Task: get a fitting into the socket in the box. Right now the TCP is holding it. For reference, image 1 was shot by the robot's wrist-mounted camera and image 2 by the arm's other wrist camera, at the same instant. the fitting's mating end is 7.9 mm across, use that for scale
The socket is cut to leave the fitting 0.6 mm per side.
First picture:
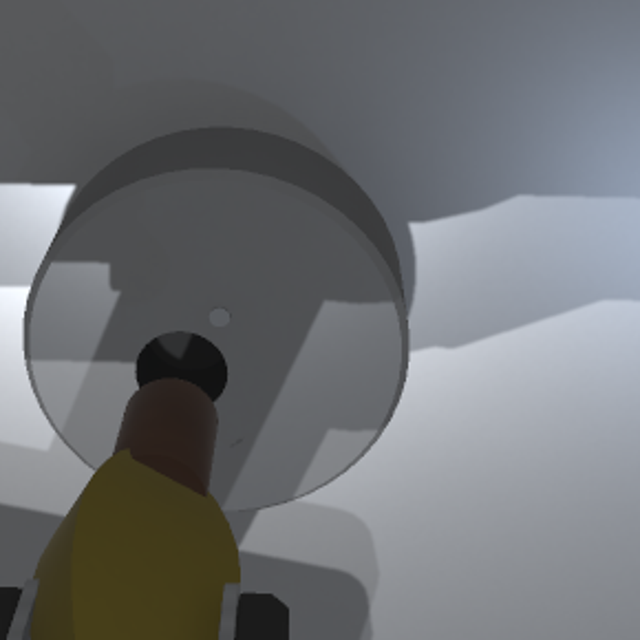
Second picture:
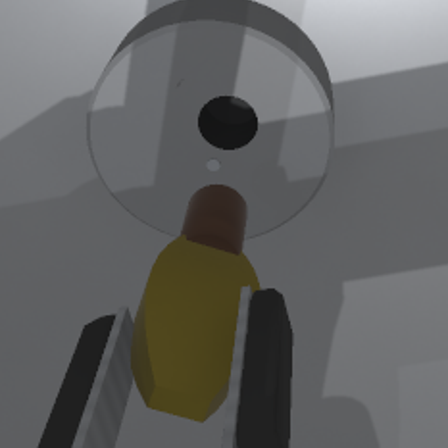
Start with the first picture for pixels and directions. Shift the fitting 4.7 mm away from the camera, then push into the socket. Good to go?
Yes. It's already straight, so go ahead.
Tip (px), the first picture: (171, 417)
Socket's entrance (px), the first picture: (181, 372)
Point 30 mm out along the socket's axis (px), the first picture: (137, 582)
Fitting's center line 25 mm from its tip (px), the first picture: (126, 630)
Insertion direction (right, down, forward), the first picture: [0.01, -0.31, 0.95]
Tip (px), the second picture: (217, 208)
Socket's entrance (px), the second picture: (227, 123)
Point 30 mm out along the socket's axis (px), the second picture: (200, 248)
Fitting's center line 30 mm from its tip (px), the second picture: (182, 387)
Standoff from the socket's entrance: 15.2 mm
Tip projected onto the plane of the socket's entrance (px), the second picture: (229, 151)
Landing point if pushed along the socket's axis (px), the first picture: (190, 330)
